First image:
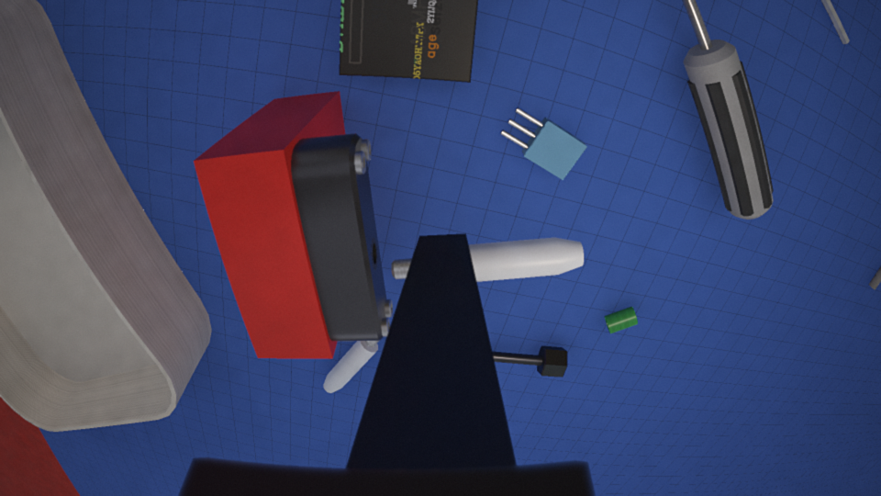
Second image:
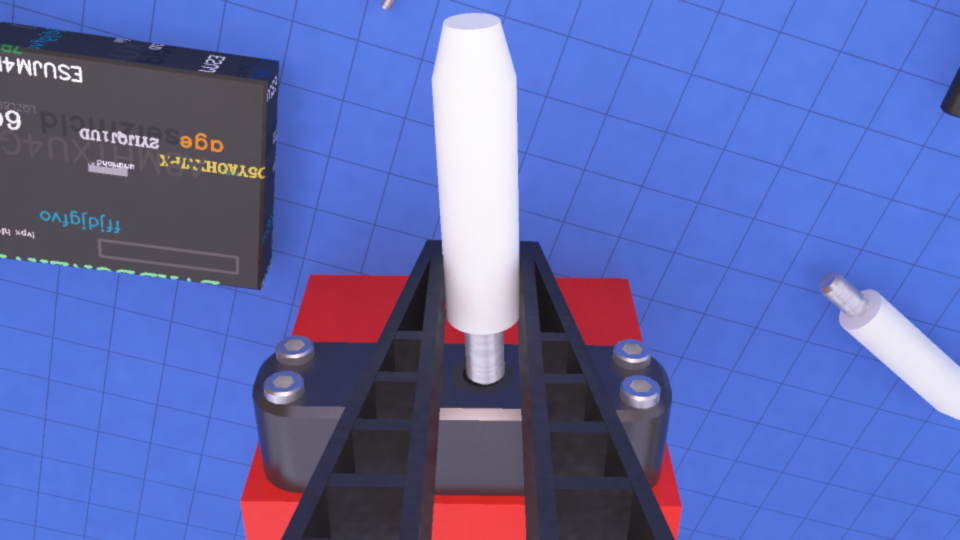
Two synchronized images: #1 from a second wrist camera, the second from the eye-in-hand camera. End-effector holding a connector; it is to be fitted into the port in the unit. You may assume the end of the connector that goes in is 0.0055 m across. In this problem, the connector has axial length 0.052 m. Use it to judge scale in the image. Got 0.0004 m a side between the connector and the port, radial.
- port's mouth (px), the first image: [374, 253]
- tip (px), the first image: [392, 269]
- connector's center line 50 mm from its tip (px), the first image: [573, 254]
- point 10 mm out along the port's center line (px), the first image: [408, 252]
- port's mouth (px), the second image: [482, 374]
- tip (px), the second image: [485, 376]
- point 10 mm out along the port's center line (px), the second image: [483, 321]
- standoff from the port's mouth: 6.1 mm
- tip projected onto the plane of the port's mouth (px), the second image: [485, 409]
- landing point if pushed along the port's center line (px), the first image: [370, 270]
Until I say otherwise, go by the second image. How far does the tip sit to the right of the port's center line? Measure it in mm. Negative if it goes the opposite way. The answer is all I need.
0.5
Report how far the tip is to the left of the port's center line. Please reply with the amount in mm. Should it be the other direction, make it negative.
-0.5
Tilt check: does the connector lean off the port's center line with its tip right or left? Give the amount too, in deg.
right, 2.5 degrees
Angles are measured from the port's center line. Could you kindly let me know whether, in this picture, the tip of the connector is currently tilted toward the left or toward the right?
The tip is tilted toward the right.
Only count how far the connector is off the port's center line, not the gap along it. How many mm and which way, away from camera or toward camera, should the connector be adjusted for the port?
8.3 mm away from the camera.
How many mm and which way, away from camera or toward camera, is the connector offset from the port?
8.3 mm toward the camera.
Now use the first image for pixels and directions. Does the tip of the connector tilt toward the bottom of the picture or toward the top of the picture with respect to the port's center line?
down
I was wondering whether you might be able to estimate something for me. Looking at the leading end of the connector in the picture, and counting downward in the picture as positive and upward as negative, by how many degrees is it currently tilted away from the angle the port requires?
+2.1°
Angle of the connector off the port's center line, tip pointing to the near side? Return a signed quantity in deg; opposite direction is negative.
-1.3
